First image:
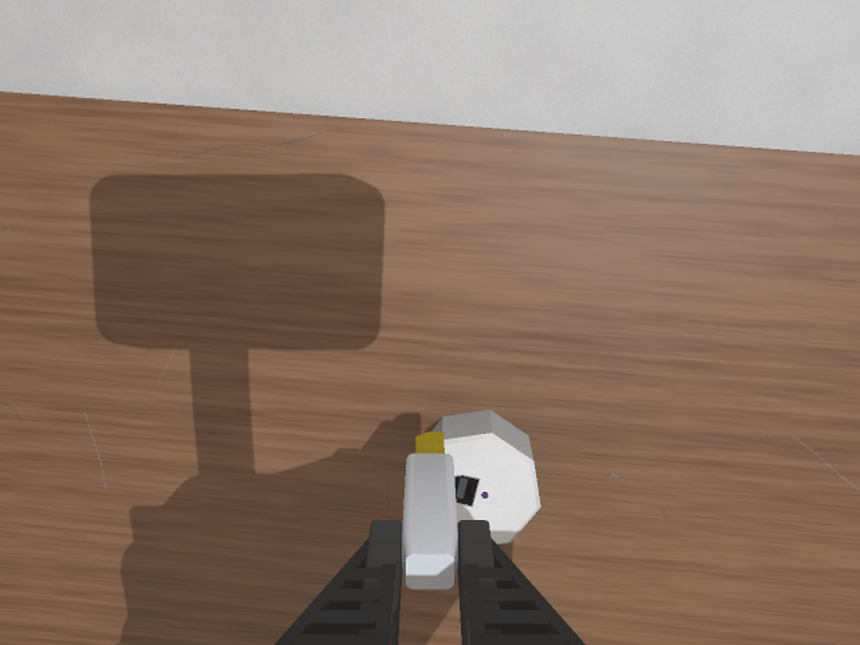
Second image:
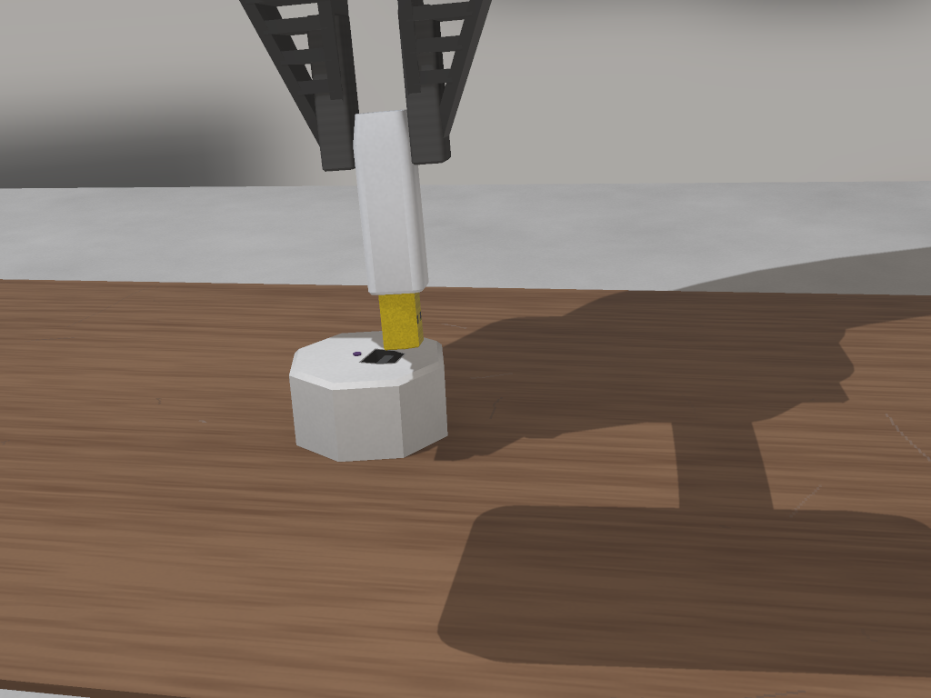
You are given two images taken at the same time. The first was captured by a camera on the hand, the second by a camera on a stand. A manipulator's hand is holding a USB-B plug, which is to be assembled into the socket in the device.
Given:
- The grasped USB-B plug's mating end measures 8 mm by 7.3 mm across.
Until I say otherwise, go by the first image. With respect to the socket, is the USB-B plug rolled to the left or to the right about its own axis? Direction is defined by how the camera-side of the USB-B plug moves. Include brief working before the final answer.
Across its tip, its midline runs from (416, 445) to (443, 445)
Matched to the socket, that would run from (416, 442) to (443, 447)
So it's rolled about 12° to the left
Answer: Left
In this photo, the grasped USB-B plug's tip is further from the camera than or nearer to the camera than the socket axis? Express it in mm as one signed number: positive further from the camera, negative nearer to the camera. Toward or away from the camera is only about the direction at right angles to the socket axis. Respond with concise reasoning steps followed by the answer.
The first image: tip at (429, 445), socket at (461, 489)
The second image: tip at (404, 345), socket at (384, 357)
Let g be the gap along the axis, d the offset away from the first image's camera, and s the offset to the right in the first image
s ≈ -9.5 mm
In the first image it looks -11.3 mm out along the axis: 0.48 g + 0.88 d + 0.04 s = -11.3
In the second image it looks 2.2 mm out along the axis: 0.94 g + 0.34 d + 0.09 s = 2.2
Solving: g = 9.6 mm, d = -17.7 mm
Answer: -17.7
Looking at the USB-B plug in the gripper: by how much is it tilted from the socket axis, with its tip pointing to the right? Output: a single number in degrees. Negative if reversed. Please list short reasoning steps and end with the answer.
Tip at (429, 445)
30 mm back along its center line: (429, 514)
If it were straight, that would be at (422, 502)
The difference has a component of 7.8 px to the right
At about 4.47 px/mm, that's 7.8 / 4.47 = 1.7 mm
Its rear end leans asin(1.7 / 30) = 3° that way, so its tip points to the left
Answer: -3
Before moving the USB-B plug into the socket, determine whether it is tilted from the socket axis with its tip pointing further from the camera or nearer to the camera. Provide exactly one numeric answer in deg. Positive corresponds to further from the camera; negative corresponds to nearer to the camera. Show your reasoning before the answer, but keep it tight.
If it were straight, the USB-B plug would be seen about 25° from end-on
It's seen about 31° from end-on
Its rear end leans 31 - 25 = 6° further from the camera, so its tip points nearer to the camera
Answer: -6
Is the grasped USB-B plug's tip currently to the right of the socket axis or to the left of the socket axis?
Left
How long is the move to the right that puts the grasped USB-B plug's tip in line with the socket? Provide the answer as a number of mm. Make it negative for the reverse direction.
9.5
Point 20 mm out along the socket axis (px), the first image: (461, 527)
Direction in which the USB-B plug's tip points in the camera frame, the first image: [0.00, -0.35, 0.94]
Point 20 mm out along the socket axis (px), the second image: (377, 273)
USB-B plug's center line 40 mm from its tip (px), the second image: (385, 154)
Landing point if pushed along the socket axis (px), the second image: (407, 387)
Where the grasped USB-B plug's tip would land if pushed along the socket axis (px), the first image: (431, 430)
